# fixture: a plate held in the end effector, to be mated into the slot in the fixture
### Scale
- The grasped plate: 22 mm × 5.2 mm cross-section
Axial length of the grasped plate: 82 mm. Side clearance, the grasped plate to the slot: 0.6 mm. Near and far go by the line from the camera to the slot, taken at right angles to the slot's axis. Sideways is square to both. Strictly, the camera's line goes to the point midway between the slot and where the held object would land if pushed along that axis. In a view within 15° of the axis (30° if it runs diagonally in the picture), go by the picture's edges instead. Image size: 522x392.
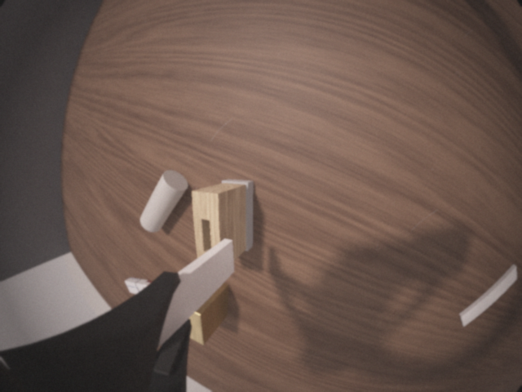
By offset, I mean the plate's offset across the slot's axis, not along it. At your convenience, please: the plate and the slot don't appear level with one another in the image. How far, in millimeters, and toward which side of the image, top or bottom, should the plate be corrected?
Toward the top, 18 mm

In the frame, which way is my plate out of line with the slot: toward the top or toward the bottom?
bottom

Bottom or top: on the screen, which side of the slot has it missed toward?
bottom

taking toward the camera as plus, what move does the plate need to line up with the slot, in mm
-7 mm
